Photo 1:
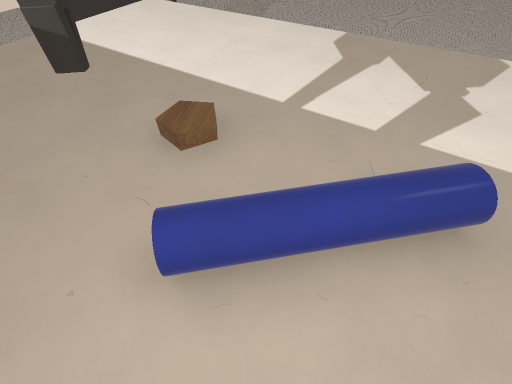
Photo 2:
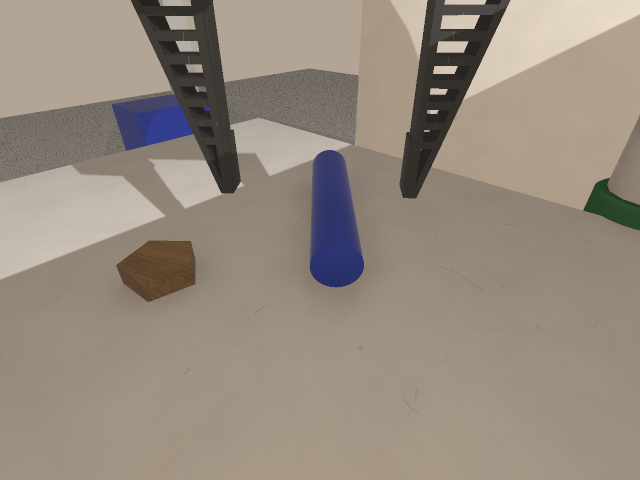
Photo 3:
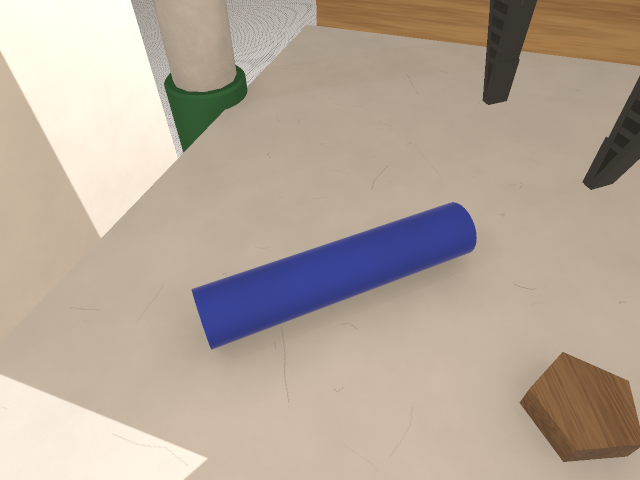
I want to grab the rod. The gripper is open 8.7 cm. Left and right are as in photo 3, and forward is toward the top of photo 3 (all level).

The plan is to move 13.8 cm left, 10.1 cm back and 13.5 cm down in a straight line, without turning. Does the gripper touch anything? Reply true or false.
true
